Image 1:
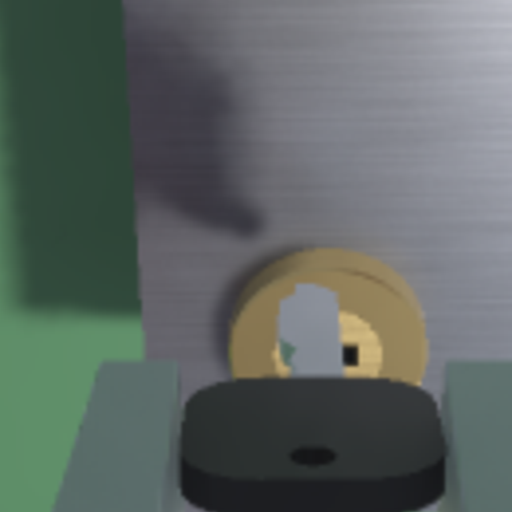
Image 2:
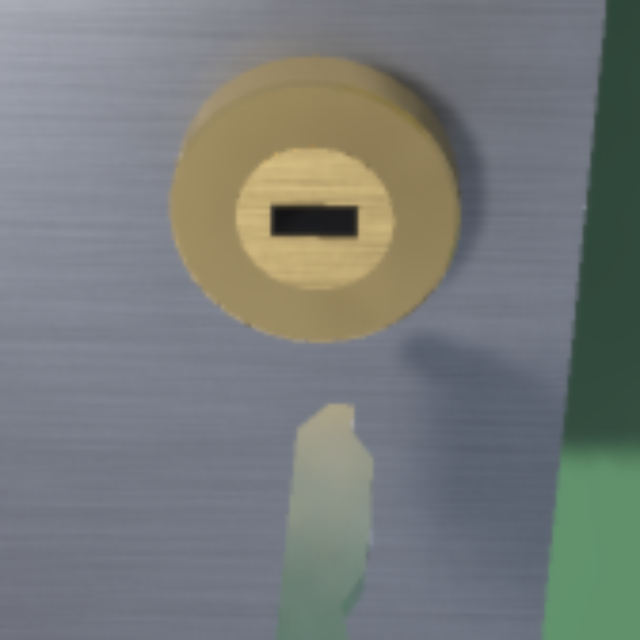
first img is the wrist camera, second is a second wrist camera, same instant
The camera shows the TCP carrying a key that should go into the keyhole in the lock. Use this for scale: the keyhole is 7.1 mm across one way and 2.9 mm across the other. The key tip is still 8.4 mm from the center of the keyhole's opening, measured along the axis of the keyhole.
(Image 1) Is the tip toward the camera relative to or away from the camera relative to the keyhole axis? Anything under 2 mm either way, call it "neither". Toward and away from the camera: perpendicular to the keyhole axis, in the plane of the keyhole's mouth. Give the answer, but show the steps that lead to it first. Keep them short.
Image 1: tip at [305, 294], keyhole at [328, 356]
Image 2: tip at [341, 415], keyhole at [314, 220]
Let g be the gap along the axis, d the offset away from image 1's camera, and s the offset to the right in image 1
s ≈ -2.5 mm
In image 1 it looks -6.7 mm out along the axis: 0.53 g + 0.85 d + 0.01 s = -6.7
In image 2 it looks 15.2 mm out along the axis: 0.47 g - 0.88 d + 0.08 s = 15.2
Solving: g = 8.3 mm, d = -13.0 mm
Answer: Toward

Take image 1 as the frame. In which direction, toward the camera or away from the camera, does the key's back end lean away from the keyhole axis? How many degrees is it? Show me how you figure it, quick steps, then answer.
If it were straight, the key would be seen about 30° from end-on
It's seen about 18° from end-on
Its back end leans 30 - 18 = 12° toward the camera, so its tip points away from the camera
Answer: Toward, 12°

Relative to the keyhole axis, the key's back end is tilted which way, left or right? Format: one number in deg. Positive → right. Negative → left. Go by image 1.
1
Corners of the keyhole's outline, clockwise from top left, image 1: [297, 345], [358, 345], [358, 366], [298, 367]
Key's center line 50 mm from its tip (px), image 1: [313, 490]
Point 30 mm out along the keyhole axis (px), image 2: [292, 434]
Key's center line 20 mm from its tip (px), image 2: [325, 610]
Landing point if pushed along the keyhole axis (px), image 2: [344, 359]
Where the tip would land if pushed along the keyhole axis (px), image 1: [305, 258]

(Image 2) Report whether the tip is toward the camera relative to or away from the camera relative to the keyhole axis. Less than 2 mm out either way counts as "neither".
Away

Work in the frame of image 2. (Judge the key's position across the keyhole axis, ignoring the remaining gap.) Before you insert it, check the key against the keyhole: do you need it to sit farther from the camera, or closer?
Closer

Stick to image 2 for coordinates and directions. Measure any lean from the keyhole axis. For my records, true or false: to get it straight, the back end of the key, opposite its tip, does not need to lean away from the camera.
True
